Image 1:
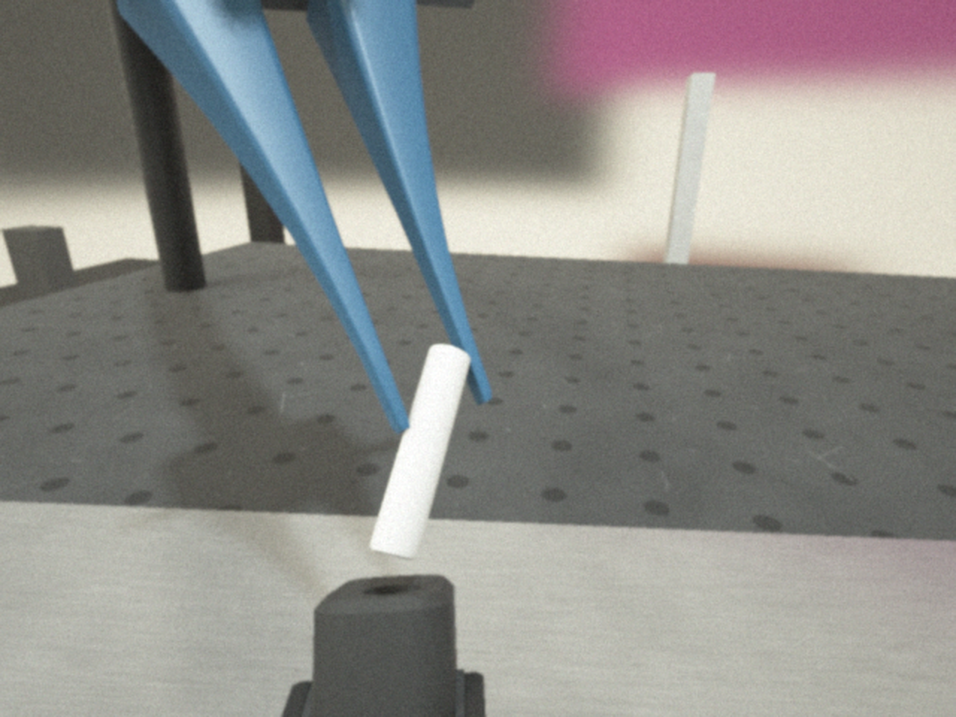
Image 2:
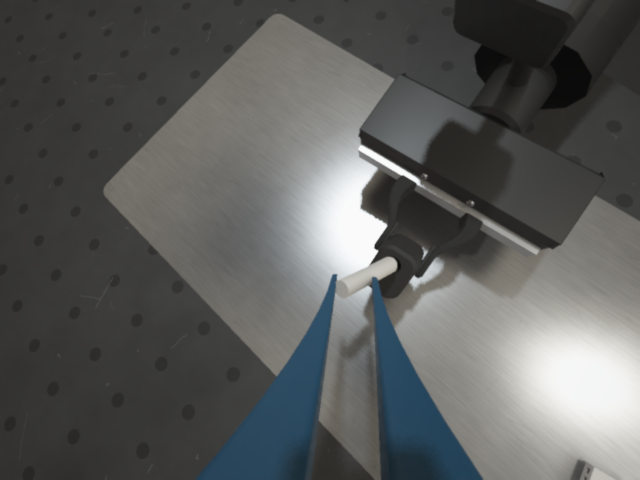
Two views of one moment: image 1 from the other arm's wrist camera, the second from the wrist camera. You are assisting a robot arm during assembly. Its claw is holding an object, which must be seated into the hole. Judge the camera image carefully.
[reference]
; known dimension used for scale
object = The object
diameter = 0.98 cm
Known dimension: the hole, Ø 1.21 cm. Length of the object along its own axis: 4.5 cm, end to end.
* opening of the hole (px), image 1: (392, 589)
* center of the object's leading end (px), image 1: (392, 554)
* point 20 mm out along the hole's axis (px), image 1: (391, 489)
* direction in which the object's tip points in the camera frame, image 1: [-0.23, 0.89, -0.40]
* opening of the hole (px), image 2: (391, 265)
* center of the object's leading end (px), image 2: (390, 264)
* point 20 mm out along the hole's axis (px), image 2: (383, 277)
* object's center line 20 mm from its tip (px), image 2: (371, 274)
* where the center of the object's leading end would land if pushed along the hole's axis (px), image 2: (393, 260)
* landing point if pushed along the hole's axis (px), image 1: (393, 592)
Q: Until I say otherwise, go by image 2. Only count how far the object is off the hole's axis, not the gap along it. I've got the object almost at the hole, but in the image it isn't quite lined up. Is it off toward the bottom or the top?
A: top
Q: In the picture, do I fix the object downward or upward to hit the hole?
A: Fix it downward in the picture.
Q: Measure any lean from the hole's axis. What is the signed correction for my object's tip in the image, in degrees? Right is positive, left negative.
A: -19°
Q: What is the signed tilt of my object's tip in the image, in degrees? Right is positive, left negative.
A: 19°
